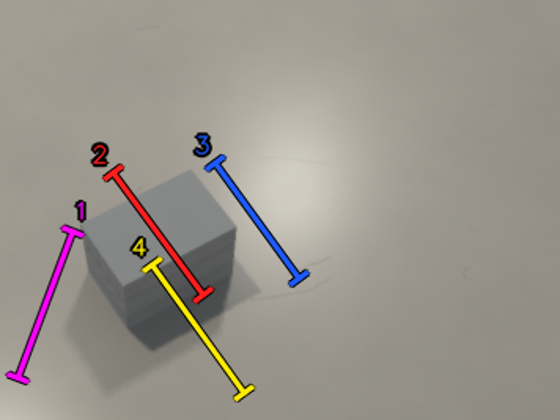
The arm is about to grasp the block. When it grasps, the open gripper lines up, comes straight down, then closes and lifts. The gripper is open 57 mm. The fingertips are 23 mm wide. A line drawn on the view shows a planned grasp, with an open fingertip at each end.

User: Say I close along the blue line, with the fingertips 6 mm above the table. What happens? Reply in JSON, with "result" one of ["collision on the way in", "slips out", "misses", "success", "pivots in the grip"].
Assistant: {"result": "misses"}
